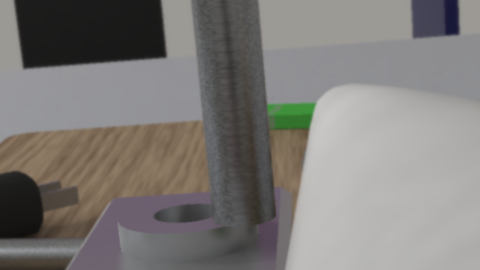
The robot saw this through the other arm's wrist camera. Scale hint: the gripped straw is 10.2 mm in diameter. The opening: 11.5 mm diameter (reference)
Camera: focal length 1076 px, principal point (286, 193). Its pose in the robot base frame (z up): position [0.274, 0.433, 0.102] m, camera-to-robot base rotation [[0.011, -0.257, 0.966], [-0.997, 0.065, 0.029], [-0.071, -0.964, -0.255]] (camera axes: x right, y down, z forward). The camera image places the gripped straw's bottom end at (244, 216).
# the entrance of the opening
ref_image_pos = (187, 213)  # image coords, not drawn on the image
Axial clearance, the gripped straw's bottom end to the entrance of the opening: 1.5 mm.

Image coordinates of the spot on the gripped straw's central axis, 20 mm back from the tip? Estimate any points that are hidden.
(233, 93)
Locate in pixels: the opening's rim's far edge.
(187, 204)
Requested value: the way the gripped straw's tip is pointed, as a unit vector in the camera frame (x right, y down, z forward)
[0.08, 0.96, 0.27]
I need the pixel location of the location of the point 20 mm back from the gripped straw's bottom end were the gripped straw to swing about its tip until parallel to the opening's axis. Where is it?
(234, 93)
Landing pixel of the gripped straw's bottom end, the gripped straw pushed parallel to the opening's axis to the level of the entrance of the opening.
(245, 225)
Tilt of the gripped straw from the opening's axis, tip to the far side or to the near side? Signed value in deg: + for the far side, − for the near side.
1
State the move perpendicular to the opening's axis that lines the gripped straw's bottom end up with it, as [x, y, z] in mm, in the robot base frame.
[9.8, 10.3, 0.0]
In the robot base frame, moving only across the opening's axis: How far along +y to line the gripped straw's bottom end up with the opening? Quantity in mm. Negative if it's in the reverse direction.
10
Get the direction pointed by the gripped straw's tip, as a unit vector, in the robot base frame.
[0.02, -0.01, -1.00]
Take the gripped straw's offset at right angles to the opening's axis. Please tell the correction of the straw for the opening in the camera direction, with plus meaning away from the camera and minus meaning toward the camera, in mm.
+11 mm
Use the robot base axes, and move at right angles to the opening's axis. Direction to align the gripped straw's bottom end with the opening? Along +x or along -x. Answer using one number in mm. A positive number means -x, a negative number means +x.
-10
